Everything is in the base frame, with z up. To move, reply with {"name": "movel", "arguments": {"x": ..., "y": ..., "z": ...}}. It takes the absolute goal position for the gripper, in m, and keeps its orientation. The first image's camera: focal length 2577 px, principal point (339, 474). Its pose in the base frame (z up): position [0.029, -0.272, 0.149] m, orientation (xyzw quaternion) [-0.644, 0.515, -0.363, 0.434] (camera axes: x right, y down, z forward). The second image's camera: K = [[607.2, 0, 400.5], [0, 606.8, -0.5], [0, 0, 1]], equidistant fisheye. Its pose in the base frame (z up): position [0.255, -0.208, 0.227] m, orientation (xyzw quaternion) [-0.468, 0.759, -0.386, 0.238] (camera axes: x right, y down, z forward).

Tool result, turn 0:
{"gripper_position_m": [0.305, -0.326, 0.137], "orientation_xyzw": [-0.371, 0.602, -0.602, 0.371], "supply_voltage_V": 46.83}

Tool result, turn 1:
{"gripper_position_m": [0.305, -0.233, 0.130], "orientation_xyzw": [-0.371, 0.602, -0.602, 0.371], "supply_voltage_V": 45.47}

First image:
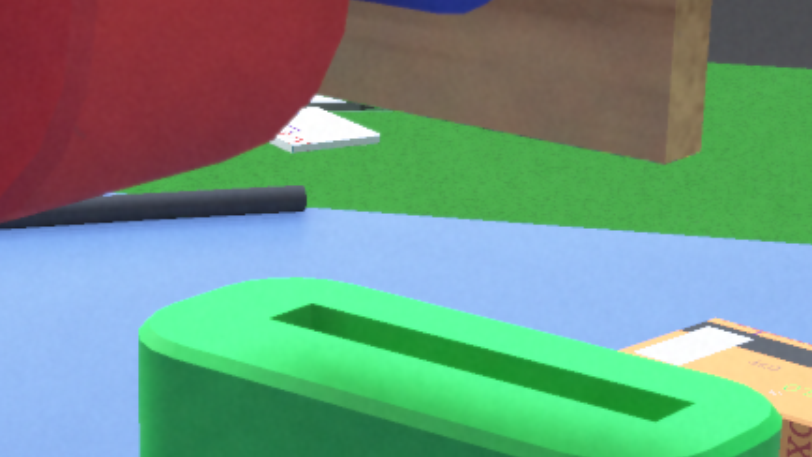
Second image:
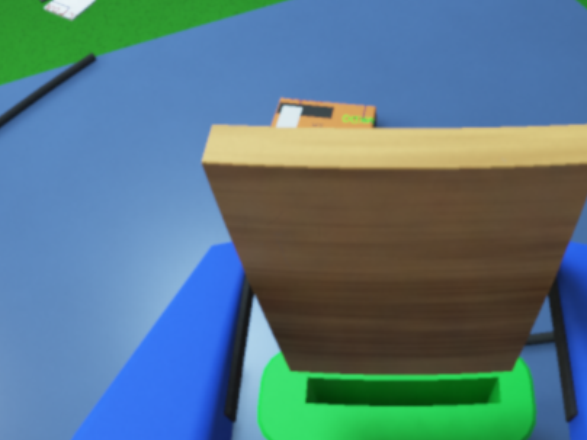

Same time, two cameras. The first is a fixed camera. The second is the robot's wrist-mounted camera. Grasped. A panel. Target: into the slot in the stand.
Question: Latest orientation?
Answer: [-0.371, 0.602, -0.602, 0.371]
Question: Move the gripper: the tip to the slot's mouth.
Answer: {"name": "movel", "arguments": {"x": 0.305, "y": -0.234, "z": 0.103}}
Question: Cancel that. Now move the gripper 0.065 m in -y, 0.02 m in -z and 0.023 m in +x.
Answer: {"name": "movel", "arguments": {"x": 0.328, "y": -0.298, "z": 0.110}}
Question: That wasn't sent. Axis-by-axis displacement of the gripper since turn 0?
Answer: [0.000, 0.093, -0.007]
